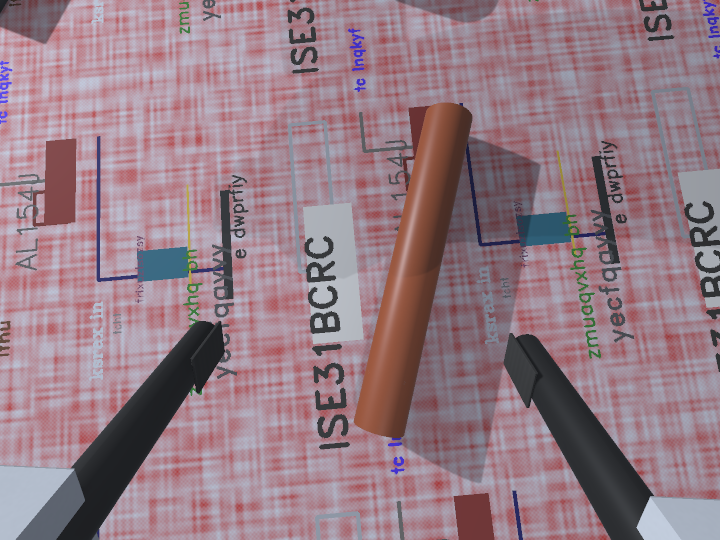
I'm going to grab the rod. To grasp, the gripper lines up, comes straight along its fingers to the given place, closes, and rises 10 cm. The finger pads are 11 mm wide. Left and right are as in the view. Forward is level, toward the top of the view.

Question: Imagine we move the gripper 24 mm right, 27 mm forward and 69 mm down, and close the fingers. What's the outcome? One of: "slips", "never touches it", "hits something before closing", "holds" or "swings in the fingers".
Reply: holds

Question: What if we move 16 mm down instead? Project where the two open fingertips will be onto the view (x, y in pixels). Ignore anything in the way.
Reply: (239, 335) and (489, 345)

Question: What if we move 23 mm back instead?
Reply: (219, 413) and (510, 426)
